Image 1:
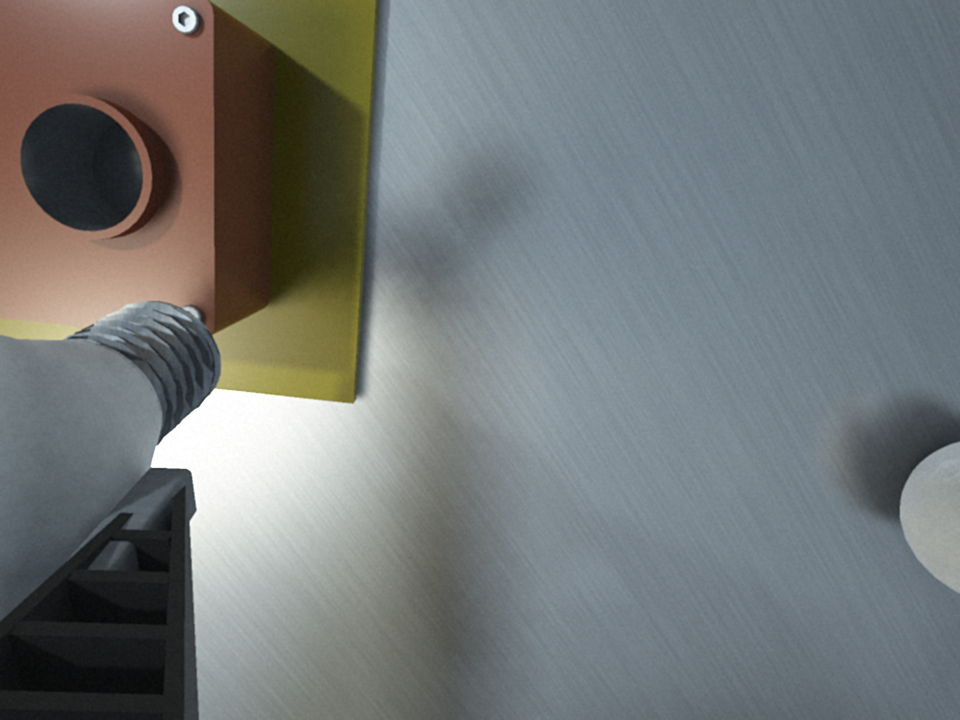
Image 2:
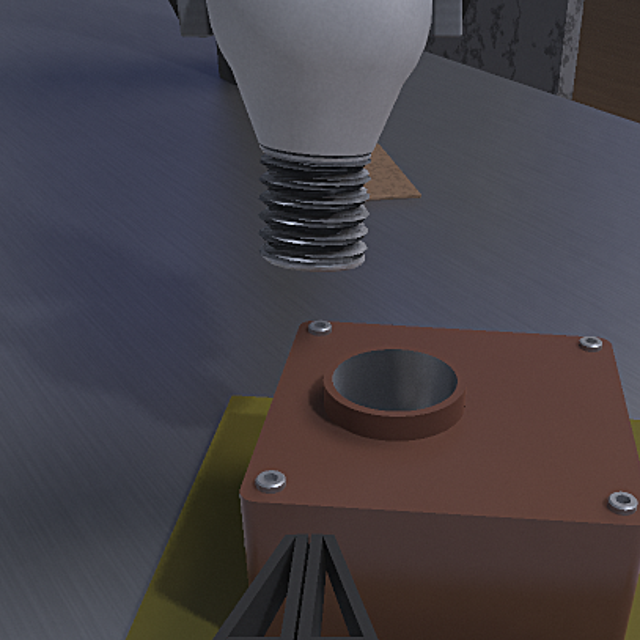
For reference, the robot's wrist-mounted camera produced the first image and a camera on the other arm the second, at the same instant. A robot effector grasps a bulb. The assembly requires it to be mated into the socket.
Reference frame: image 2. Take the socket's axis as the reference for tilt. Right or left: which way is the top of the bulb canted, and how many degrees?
Right, 3.3 degrees
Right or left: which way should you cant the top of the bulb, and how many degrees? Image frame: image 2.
Left, 3.3 degrees
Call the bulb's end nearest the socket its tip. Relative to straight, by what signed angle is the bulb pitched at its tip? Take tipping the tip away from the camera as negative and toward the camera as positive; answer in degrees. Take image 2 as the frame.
+7.2°
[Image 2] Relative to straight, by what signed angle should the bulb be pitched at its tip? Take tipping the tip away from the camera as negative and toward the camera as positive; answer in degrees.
-7.2°
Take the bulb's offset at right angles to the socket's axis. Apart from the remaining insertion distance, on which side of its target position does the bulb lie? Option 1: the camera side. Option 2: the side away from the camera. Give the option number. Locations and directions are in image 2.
2
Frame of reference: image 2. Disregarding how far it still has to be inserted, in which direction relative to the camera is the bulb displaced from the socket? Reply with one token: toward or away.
away
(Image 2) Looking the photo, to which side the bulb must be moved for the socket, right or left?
Right
